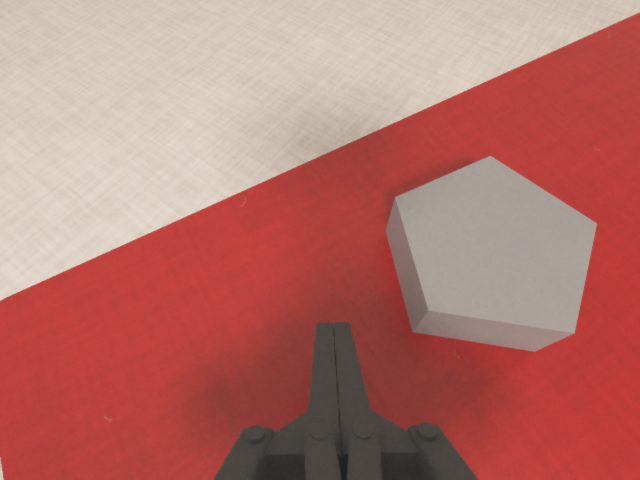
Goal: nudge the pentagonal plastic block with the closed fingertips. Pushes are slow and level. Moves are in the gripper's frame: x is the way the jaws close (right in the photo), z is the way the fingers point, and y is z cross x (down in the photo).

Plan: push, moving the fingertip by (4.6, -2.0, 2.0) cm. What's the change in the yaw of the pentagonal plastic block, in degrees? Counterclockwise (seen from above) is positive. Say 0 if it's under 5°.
0
